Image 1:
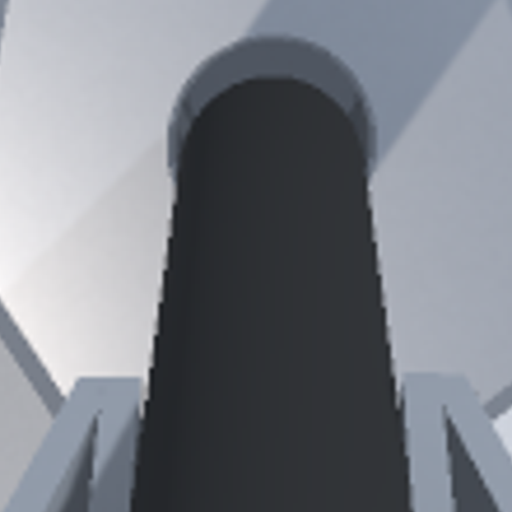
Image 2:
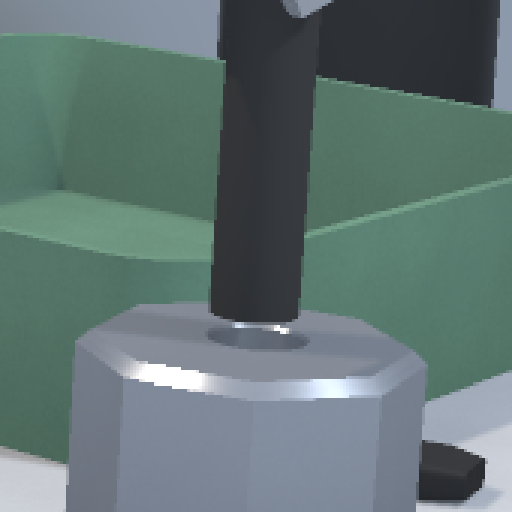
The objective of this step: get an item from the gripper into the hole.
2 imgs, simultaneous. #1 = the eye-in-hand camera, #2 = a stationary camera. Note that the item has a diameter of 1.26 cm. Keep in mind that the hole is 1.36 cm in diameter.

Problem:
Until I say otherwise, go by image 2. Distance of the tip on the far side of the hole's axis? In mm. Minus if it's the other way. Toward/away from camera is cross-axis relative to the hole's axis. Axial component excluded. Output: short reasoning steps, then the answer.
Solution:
Image 2: tip at x=253, y=312, hole at x=257, y=337
Image 1: tip at x=271, y=172, hole at x=272, y=143
Let g be the gap along the axis, d the offset away from image 2's camera, and s the offset to the right in image 2
s ≈ -0.8 mm
In image 2 it looks 3.4 mm out along the axis: 0.97 g + 0.25 d = 3.4
In image 1 it looks 0.0 mm across the axis (right is positive): -0.82 d + 0.57 s = 0.0
Solving: g = 3.6 mm, d = -0.6 mm
Final answer: -0.6
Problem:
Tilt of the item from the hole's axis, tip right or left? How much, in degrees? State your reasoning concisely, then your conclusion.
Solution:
Tip at x=253, y=312
30 mm back along its center line: x=268, y=102
If it were straight, that would be at x=268, y=102
The difference has a component of 0.0 px left
At about 7.31 px/mm, that's 0.0 / 7.31 = 0.0 mm
Its tail end leans asin(0.0 / 30) = 0° that way
Final answer: 0°
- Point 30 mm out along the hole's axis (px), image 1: x=271, y=289
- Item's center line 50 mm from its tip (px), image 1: x=271, y=482
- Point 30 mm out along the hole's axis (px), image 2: x=272, y=127
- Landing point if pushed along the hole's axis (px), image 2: x=252, y=338
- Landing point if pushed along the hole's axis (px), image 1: x=271, y=157
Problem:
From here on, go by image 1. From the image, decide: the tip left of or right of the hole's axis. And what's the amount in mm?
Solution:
0.0 mm
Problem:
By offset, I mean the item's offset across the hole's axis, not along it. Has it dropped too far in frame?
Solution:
Yes
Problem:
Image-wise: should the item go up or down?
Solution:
Up
